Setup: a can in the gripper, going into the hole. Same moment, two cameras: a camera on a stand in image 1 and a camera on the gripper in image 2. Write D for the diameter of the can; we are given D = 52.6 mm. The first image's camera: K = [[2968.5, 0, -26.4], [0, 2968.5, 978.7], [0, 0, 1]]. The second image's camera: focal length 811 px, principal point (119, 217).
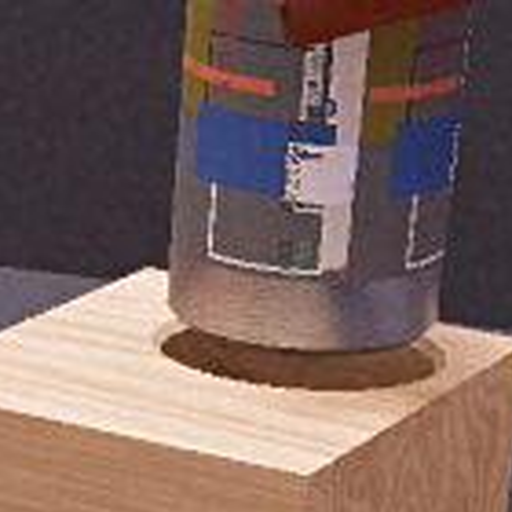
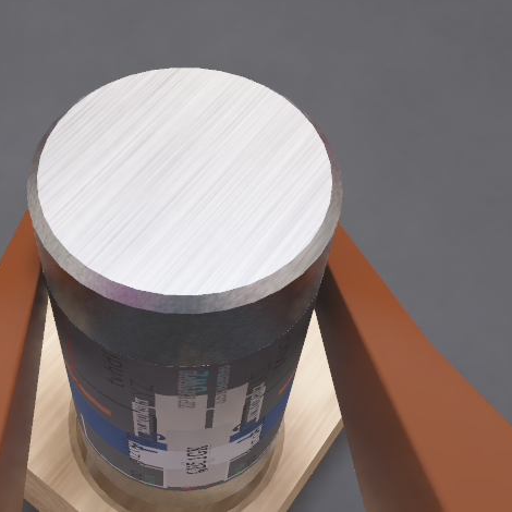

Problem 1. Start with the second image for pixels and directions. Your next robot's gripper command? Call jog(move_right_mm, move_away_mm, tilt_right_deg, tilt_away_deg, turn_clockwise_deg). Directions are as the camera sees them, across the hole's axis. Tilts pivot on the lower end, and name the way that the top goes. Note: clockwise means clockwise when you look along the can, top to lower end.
jog(-0.4, -0.2, 2, -1, 0)
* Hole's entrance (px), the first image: (298, 347)
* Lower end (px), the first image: (300, 317)
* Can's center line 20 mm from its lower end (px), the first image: (309, 216)
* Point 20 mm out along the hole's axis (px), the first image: (308, 246)
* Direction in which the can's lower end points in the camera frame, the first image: [-0.04, 0.87, 0.49]
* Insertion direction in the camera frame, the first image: [-0.05, 0.88, 0.47]
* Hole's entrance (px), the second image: (175, 417)
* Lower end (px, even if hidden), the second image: (178, 408)
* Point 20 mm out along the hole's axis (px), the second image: (178, 387)
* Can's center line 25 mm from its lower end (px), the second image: (179, 366)
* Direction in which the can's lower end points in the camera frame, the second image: [0.05, 0.59, 0.80]
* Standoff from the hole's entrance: 6 mm
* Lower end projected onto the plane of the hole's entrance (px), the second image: (177, 417)
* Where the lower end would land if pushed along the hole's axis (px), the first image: (297, 346)
